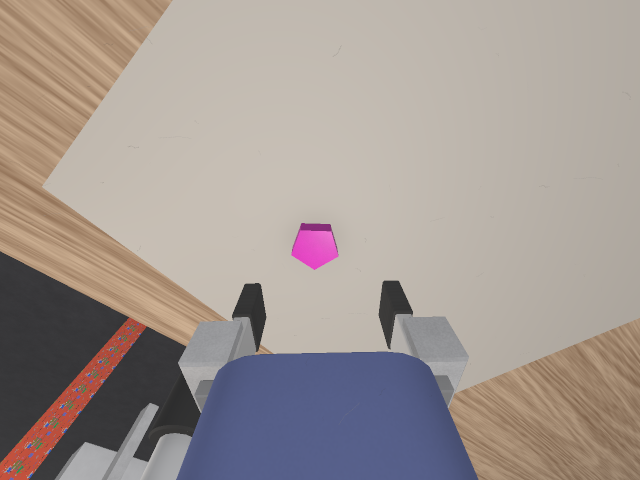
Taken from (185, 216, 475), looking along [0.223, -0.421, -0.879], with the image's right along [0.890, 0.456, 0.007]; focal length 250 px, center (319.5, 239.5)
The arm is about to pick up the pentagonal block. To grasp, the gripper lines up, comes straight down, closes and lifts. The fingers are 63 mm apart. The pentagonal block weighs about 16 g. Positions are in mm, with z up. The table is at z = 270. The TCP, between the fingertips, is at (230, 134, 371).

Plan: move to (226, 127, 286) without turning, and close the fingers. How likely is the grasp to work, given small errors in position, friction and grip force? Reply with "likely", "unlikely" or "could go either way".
could go either way
